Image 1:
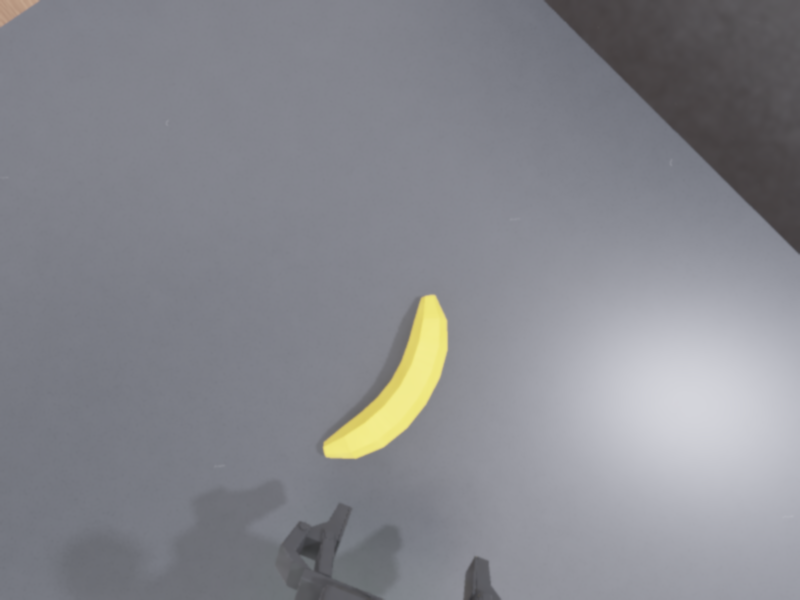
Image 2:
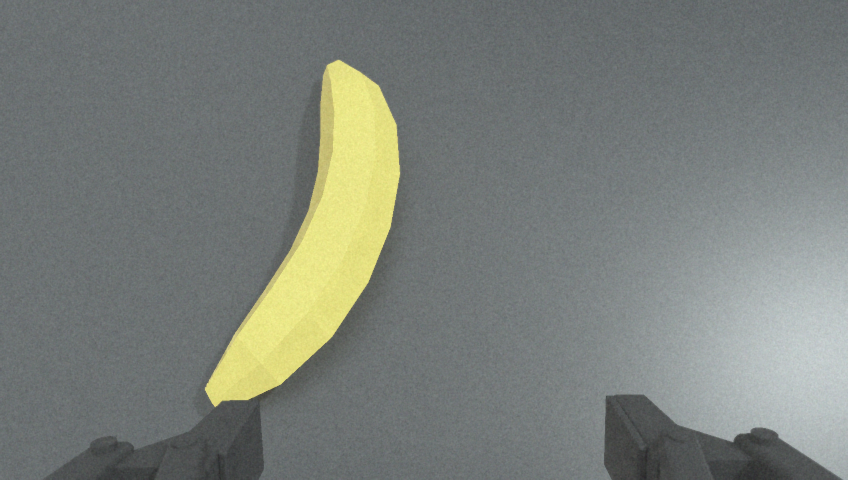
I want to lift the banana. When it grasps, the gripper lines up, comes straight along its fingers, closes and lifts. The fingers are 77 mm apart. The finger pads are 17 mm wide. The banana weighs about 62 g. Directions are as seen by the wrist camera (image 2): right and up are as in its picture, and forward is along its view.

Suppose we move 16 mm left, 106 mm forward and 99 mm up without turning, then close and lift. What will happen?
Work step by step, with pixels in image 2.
Open fingertips: (290, 99) and (487, 94)
Their height above the table: 11 mm
Way in: clear.
The fingers overlap it by 23 mm from their tips.
Width at the pads: 26 mm
Once gripped, the pads press on it about 10° from head-on.
Weight: about 62 g
Center of mass: (332, 216)
The pads can hold that.
Answer: It's held firmly, and lifts cleanly.

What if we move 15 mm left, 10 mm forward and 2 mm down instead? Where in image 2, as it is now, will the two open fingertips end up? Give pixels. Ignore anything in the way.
(211, 428) and (530, 424)

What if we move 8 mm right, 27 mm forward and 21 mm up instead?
(319, 326) and (607, 322)
